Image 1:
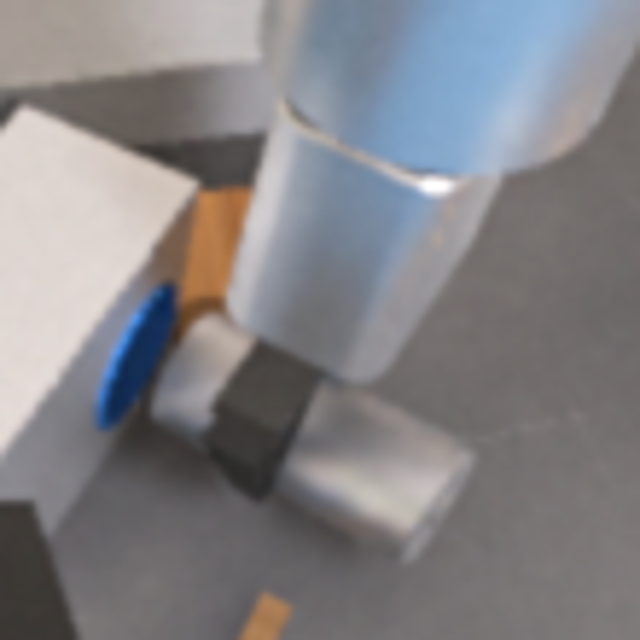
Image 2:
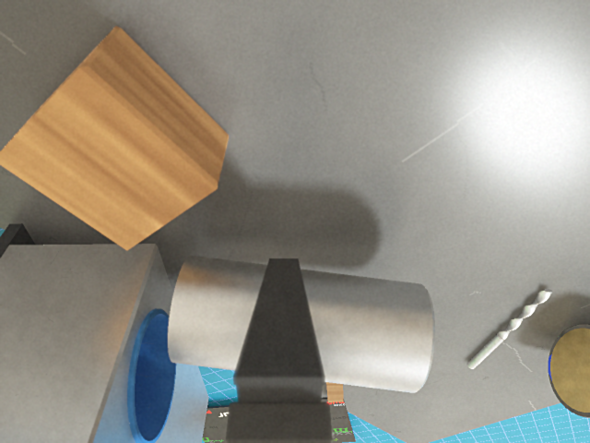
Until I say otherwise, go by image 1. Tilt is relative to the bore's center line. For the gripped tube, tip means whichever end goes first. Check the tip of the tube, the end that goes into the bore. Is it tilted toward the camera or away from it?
Away from it

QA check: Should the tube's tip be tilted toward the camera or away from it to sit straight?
The tip should be tilted 7° toward the camera.

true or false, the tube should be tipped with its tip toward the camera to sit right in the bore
true

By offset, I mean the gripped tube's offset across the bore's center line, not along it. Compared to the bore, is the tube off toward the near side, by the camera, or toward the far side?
Toward the far side, 18.9 mm.

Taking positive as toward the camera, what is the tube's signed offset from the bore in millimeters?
-18.9 mm

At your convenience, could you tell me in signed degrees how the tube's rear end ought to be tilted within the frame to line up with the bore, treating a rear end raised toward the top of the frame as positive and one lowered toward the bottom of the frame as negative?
+3°

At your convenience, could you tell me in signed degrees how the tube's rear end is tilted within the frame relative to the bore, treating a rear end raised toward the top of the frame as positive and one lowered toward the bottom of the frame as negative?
-3°

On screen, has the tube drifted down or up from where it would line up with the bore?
Up

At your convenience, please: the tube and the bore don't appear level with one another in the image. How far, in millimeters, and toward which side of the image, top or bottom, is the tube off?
Toward the top, 2.6 mm

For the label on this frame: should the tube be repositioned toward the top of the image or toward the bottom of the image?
Bottom
